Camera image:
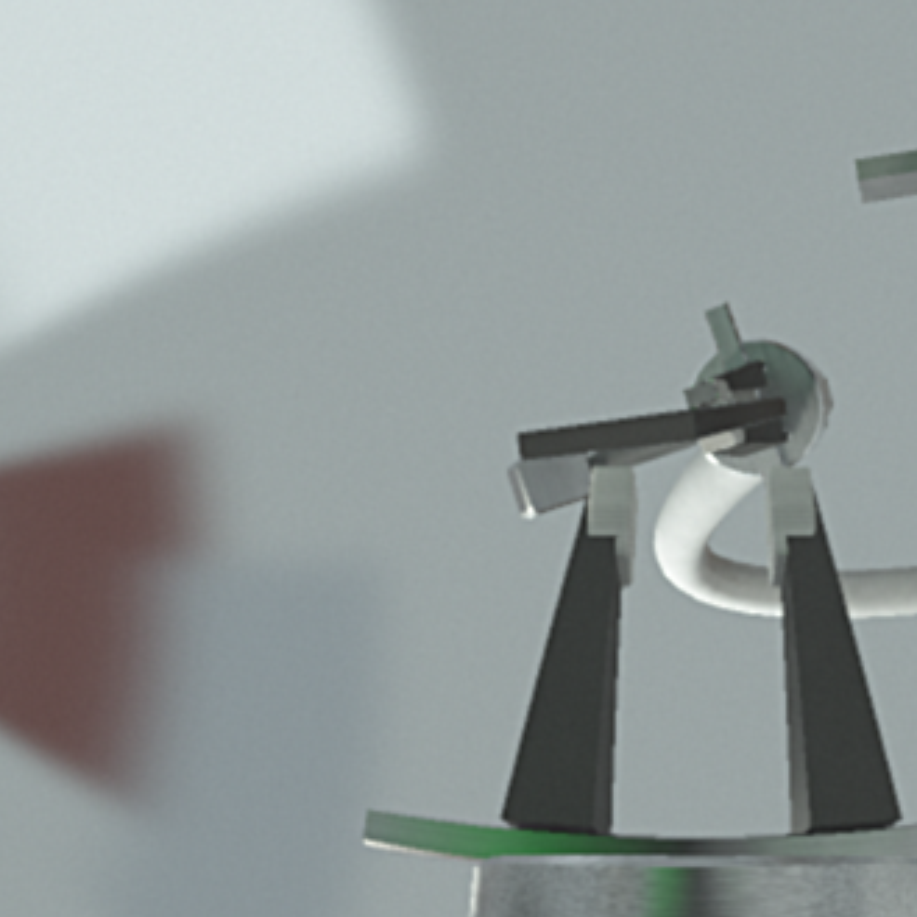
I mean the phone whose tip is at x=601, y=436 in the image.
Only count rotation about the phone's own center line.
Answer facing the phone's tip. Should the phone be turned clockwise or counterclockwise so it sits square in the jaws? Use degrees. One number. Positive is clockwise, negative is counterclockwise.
-11.6

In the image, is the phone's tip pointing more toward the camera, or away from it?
Toward

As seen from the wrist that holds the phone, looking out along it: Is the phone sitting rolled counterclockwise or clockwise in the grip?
Counterclockwise

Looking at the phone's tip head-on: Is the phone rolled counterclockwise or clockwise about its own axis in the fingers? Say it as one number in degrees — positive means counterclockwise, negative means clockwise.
-11.6

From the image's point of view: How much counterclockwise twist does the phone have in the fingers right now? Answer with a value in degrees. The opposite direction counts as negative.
-11.6
